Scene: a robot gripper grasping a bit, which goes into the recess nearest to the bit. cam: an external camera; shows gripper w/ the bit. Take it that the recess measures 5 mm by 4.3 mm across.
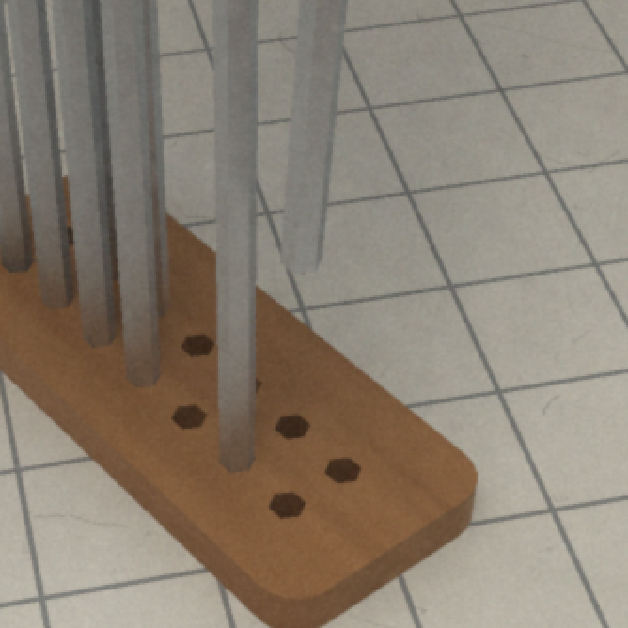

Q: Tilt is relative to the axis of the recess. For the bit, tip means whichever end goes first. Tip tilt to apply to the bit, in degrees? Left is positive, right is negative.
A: -2°
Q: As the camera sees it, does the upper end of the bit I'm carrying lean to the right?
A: Yes
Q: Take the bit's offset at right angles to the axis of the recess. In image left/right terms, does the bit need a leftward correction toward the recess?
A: Yes
